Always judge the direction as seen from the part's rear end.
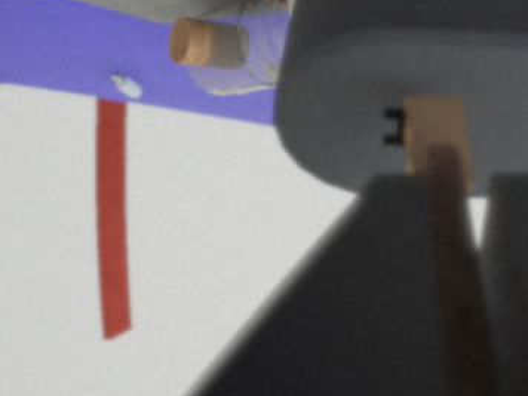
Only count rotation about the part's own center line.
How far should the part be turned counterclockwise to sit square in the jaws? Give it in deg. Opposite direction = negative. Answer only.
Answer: 0

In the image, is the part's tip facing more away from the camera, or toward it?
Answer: Away
